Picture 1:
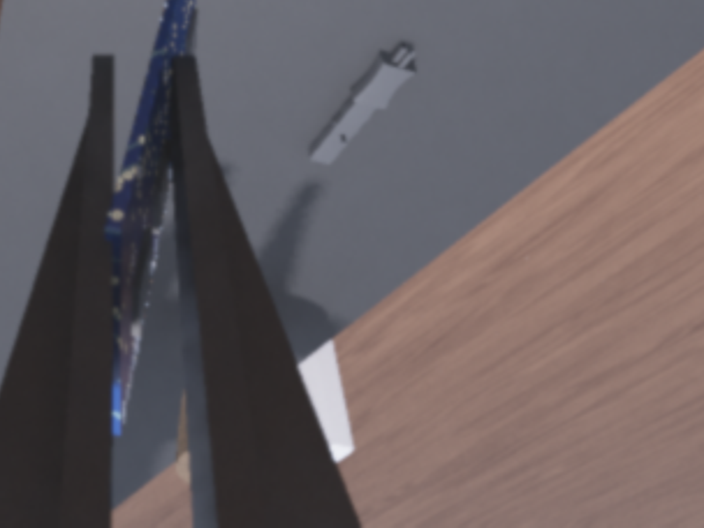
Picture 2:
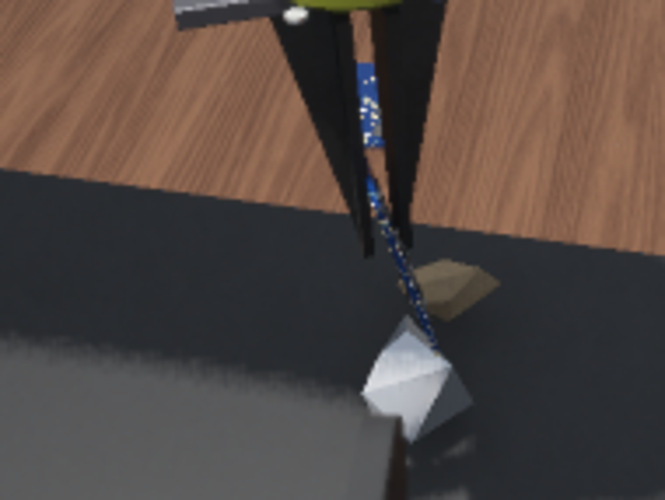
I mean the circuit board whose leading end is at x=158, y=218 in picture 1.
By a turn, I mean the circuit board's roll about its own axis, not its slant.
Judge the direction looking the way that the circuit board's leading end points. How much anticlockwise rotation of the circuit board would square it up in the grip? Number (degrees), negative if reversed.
+12

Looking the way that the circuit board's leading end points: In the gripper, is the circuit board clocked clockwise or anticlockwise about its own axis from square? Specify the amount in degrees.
12° clockwise

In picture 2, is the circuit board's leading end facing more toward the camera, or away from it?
toward
